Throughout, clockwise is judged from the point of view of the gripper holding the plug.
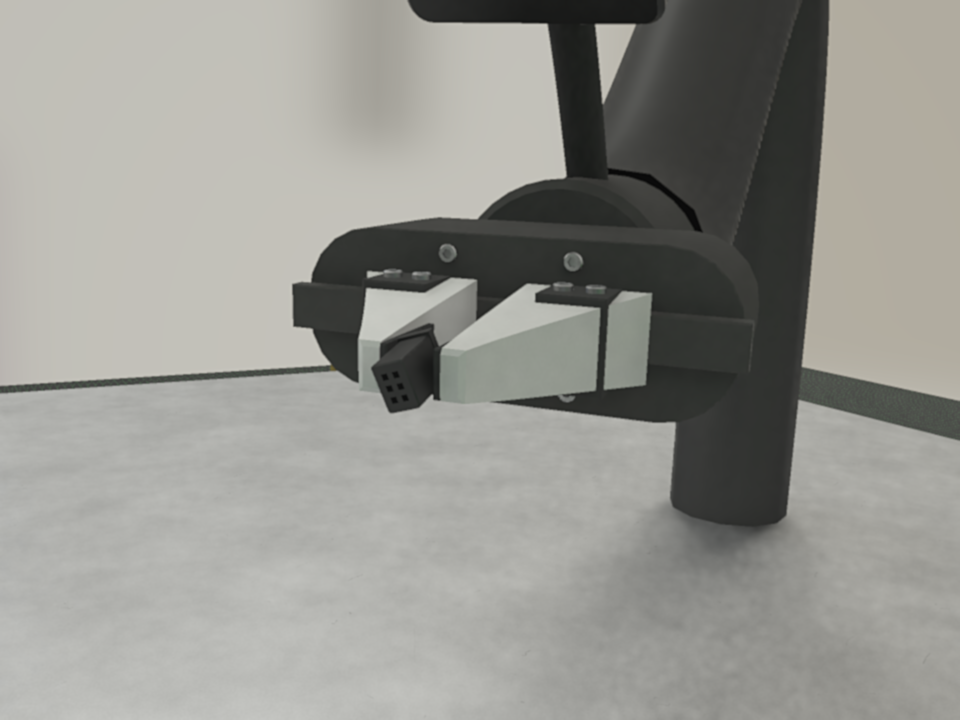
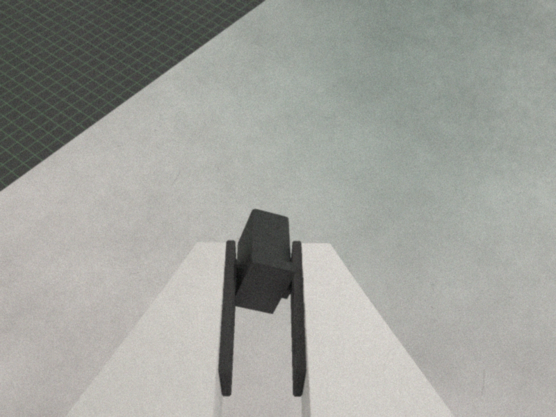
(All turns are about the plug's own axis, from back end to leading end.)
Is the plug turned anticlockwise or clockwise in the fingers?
clockwise
